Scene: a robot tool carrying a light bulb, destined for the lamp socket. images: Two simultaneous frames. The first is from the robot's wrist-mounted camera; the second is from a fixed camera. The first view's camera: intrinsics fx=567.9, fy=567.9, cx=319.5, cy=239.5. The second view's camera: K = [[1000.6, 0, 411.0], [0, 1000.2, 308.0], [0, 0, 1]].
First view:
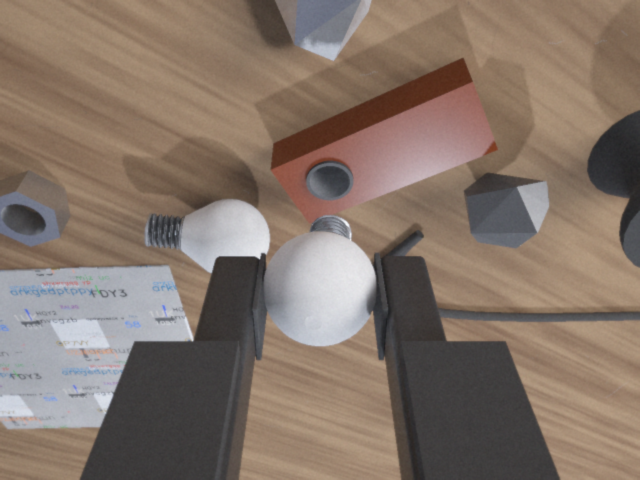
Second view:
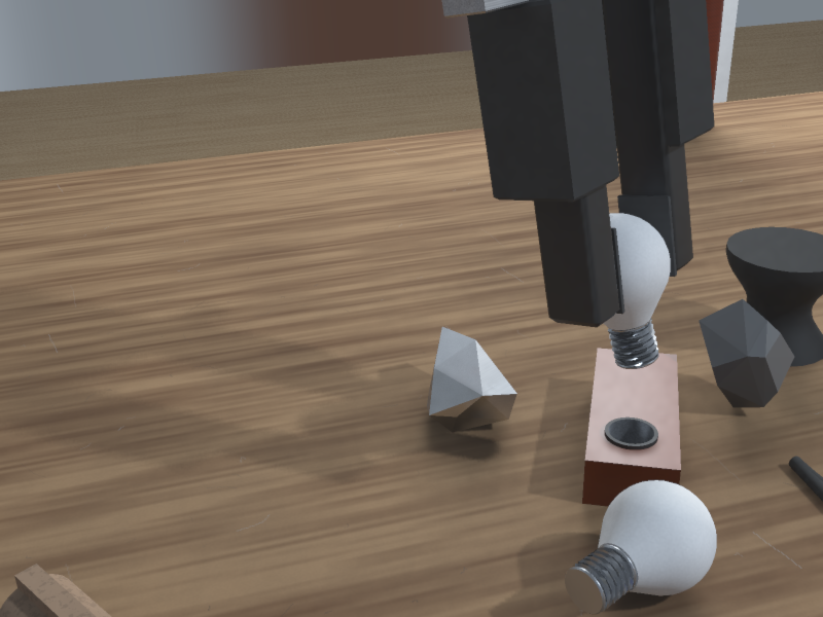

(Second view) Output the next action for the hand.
Tilt the light bulb's back end 15.5° to the right, pivoting on its leading end. Then push it straight in.
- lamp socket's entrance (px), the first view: (329, 182)
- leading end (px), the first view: (330, 232)
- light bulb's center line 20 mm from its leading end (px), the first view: (324, 264)
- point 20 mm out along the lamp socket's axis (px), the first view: (330, 219)
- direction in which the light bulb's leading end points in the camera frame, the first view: [0.11, -0.49, 0.86]
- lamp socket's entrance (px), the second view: (631, 431)
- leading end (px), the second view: (637, 359)
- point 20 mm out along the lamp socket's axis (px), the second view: (636, 377)
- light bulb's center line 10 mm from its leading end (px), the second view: (631, 331)
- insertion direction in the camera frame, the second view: [0.02, 0.90, 0.44]
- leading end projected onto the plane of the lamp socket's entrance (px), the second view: (631, 431)
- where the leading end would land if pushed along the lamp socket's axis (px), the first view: (329, 182)
